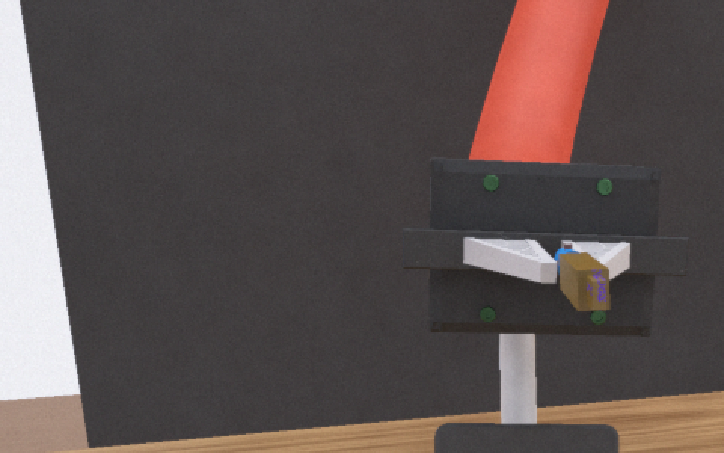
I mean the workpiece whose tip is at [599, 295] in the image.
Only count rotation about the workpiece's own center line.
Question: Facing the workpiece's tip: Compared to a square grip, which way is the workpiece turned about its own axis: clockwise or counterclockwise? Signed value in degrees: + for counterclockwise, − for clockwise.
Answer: +5

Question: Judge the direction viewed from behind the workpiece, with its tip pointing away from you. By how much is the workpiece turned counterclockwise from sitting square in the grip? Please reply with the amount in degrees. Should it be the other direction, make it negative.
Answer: -5

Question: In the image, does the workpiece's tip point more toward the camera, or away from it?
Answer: toward

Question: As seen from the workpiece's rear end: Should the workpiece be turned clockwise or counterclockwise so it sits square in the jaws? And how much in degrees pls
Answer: 5° counterclockwise
